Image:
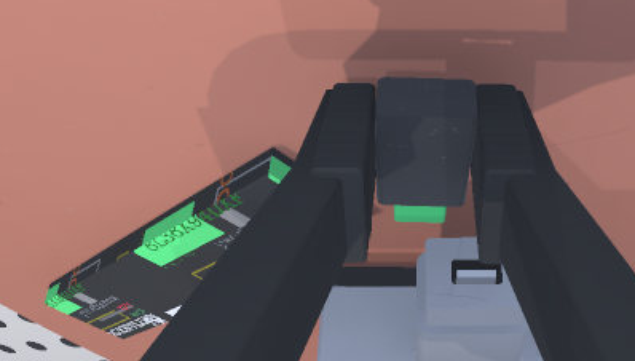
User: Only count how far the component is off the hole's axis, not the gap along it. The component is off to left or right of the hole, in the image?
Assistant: Left

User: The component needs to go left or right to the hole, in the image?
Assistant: Right

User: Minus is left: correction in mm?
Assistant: 13.3 mm

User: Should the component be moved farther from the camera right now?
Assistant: No

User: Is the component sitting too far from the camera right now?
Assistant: Yes

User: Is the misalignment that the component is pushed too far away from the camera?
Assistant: Yes

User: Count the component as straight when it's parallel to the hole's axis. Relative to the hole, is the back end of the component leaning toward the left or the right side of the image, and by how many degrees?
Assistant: Toward the right side, 2 degrees

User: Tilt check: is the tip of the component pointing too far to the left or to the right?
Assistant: left
